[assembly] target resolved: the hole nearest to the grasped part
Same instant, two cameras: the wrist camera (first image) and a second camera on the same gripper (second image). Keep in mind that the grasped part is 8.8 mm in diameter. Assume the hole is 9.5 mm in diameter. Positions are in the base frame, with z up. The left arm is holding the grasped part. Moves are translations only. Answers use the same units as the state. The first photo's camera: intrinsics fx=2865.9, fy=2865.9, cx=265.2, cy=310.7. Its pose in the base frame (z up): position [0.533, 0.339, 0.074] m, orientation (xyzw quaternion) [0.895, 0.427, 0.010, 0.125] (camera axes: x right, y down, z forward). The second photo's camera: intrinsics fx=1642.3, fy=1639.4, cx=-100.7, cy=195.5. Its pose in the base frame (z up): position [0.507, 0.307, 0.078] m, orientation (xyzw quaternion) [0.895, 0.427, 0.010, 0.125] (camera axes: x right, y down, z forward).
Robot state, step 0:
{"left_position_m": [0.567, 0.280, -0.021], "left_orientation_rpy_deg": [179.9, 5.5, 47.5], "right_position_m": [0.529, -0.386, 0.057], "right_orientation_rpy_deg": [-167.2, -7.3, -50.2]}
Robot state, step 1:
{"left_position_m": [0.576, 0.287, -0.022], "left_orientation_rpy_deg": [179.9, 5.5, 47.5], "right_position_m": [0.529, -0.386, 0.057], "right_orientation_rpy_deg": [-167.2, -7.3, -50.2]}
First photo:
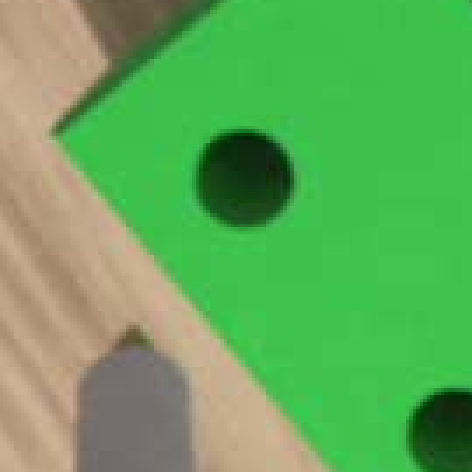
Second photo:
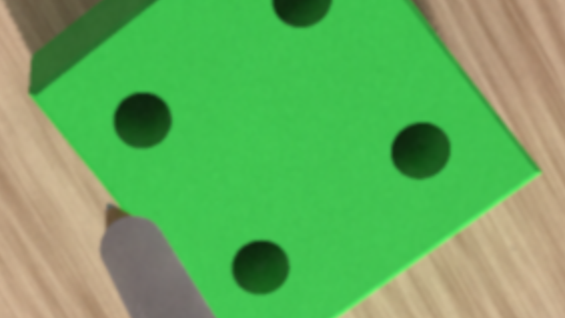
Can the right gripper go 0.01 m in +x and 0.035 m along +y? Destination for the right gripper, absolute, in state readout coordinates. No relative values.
[0.539, -0.351, 0.057]
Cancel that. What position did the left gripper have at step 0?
[0.567, 0.280, -0.021]
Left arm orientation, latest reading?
[179.9, 5.5, 47.5]
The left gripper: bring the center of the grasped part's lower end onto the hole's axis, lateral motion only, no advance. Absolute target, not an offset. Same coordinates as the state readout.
[0.575, 0.296, -0.022]
